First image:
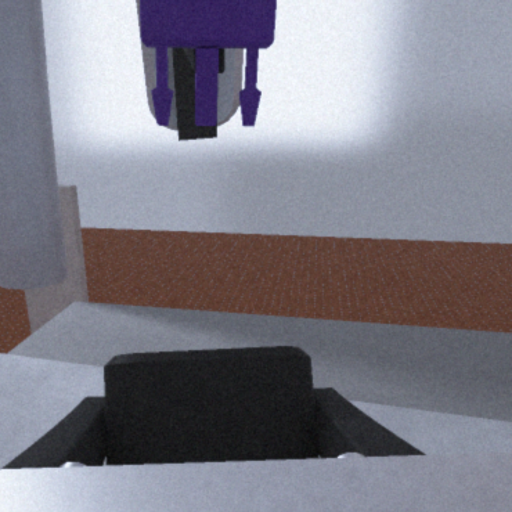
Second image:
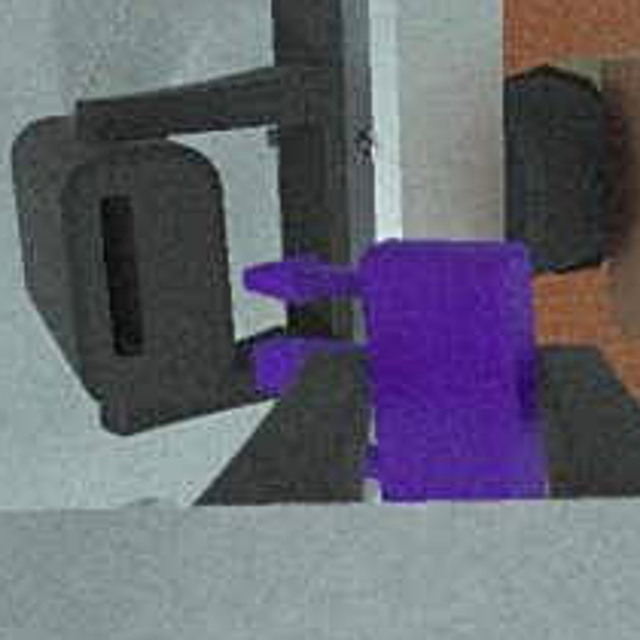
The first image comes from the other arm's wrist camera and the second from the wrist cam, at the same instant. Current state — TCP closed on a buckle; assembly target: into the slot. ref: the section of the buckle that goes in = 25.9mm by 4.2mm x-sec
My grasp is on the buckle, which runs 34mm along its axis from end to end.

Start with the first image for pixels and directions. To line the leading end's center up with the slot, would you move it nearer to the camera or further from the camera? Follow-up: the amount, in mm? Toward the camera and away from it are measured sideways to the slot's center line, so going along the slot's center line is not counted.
4.6 mm further

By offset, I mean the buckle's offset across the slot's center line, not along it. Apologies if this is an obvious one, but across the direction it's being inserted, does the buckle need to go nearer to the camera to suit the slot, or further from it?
further

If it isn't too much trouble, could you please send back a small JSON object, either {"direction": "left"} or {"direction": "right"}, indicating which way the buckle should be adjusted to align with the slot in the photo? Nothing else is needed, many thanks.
{"direction": "left"}

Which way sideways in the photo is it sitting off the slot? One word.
right

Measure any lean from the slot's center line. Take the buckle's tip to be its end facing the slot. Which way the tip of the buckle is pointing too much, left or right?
It points too much to the left.

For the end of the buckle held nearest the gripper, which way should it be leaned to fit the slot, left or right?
left

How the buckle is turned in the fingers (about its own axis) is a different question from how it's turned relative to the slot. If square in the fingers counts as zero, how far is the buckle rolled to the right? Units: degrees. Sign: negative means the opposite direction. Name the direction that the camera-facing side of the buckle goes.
+6

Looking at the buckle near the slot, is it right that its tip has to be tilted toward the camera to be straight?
Yes
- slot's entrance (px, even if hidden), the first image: [212, 357]
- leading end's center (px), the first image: [205, 125]
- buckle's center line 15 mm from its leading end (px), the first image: [207, 54]
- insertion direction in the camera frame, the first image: [0.05, 0.99, -0.15]
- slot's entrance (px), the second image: [122, 277]
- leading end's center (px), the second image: [263, 362]
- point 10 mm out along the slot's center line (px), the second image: [136, 291]
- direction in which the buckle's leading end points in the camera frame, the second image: [-0.87, -0.01, 0.49]
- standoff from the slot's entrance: 55.7 mm
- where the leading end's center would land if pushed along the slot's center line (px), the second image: [150, 266]
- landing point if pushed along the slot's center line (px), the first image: [218, 354]

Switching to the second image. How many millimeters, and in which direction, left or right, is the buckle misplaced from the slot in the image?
4.6 mm, right

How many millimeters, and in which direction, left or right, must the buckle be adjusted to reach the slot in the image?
4.6 mm, left
